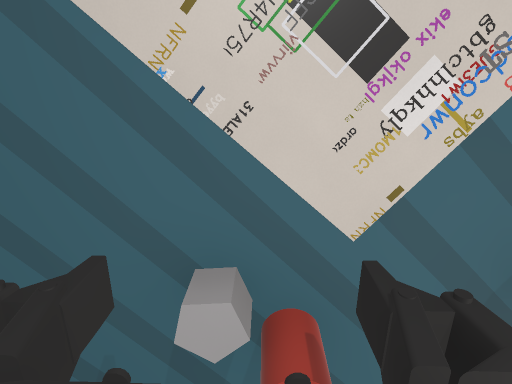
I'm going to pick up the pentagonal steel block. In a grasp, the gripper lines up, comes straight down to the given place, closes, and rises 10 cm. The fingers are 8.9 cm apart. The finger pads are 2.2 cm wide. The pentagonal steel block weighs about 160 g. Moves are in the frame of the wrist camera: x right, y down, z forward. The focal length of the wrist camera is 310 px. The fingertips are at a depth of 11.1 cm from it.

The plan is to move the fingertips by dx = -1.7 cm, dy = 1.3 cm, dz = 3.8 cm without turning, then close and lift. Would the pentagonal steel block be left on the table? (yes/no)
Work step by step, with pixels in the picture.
Open fingertips: (111, 287) and (296, 291)
Their height above the table: 1.0 cm
Way in: clear.
The fingers overlap it by 1.8 cm from their tips.
Width at the pads: 3.0 cm
Once gripped, the pads press on it about 20° from head-on.
Weight: about 160 g
Center of mass: (214, 310), 0.8 cm horizontally from the middle of where it's gripped
The pads can hold that.
Answer: no

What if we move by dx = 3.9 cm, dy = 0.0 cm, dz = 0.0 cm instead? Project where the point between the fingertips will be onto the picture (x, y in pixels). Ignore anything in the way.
(342, 285)

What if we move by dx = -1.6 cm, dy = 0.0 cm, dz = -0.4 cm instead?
(187, 289)

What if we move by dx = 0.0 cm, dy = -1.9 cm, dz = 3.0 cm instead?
(238, 224)
